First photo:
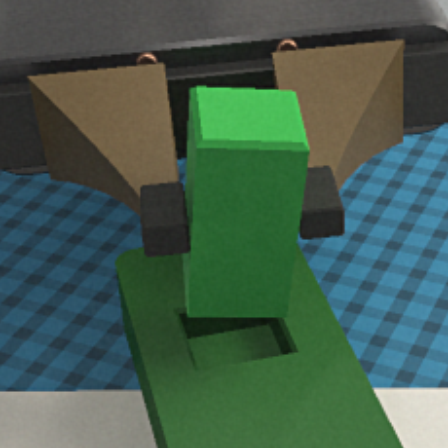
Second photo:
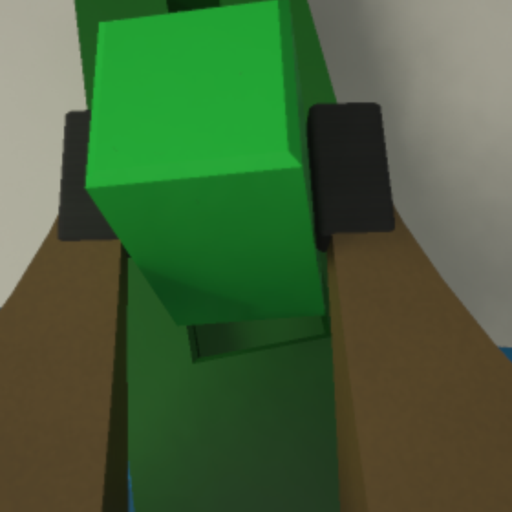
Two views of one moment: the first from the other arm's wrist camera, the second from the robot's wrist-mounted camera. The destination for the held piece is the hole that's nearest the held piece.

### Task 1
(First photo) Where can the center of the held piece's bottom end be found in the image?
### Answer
(233, 289)

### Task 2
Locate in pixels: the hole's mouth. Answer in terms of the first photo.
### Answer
(234, 330)

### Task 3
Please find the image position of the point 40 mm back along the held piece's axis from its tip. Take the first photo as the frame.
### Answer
(246, 134)

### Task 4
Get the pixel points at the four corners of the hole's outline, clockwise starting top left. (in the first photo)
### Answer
(178, 310), (268, 295), (293, 350), (198, 367)

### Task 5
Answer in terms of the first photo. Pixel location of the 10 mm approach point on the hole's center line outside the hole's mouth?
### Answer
(232, 295)

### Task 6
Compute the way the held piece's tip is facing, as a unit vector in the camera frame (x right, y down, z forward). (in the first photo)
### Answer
[-0.12, 0.71, 0.69]

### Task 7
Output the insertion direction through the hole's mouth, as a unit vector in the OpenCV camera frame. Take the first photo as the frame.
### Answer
[0.00, 0.75, 0.66]

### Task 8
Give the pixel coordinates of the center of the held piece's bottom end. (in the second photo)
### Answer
(248, 255)

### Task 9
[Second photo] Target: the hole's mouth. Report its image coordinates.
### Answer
(251, 280)

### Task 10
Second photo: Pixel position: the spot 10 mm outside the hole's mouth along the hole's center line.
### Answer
(249, 259)

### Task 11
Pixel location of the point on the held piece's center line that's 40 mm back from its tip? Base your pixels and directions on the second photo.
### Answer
(198, 107)

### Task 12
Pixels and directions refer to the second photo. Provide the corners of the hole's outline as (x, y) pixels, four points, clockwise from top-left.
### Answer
(177, 232), (301, 209), (331, 330), (197, 356)

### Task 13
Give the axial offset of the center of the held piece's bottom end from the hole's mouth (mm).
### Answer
12 mm

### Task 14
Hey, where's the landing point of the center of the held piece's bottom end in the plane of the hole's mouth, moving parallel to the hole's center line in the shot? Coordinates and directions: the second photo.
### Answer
(250, 280)

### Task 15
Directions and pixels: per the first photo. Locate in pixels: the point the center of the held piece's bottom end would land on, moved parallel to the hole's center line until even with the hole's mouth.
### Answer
(235, 329)

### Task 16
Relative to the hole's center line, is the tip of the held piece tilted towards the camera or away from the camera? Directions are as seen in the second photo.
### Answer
towards

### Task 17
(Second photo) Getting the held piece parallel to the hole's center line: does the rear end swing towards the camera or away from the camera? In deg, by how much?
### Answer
towards, 4 deg

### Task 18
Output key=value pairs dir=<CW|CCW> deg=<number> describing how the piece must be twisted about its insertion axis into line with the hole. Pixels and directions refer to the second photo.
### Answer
dir=CCW deg=9

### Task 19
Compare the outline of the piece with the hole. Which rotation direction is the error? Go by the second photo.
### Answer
Clockwise

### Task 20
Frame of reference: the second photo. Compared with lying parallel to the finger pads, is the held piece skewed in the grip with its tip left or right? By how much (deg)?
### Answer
right, 9 deg

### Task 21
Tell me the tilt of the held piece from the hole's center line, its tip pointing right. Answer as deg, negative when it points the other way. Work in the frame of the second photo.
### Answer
6

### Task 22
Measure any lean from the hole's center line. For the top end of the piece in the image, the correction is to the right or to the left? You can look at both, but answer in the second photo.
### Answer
right

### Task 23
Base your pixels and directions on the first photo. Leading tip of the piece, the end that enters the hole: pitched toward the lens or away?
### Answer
Away

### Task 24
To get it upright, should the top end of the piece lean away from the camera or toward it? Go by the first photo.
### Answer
away
